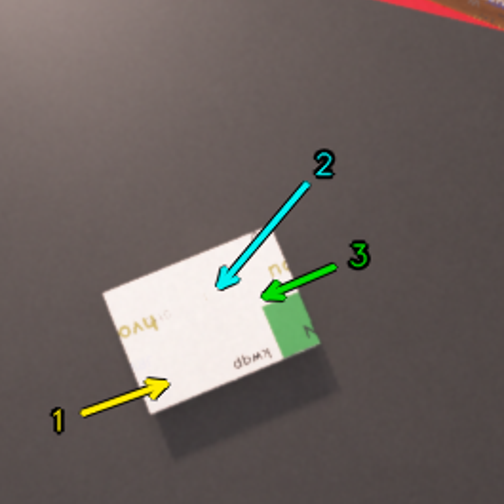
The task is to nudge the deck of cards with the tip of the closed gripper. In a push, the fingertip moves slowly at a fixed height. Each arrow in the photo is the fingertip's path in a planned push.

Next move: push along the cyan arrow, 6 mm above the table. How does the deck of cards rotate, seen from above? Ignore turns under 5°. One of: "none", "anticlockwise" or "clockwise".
anticlockwise
